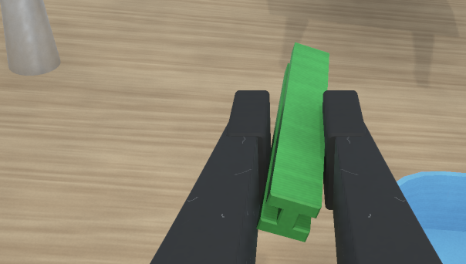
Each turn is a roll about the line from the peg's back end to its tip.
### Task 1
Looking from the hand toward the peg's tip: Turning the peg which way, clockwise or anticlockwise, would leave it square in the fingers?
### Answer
anticlockwise
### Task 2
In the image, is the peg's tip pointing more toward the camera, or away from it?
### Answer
away
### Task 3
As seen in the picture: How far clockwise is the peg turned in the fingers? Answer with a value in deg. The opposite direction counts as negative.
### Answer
+17
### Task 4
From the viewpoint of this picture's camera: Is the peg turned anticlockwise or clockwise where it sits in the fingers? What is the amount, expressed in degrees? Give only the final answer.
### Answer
17° clockwise
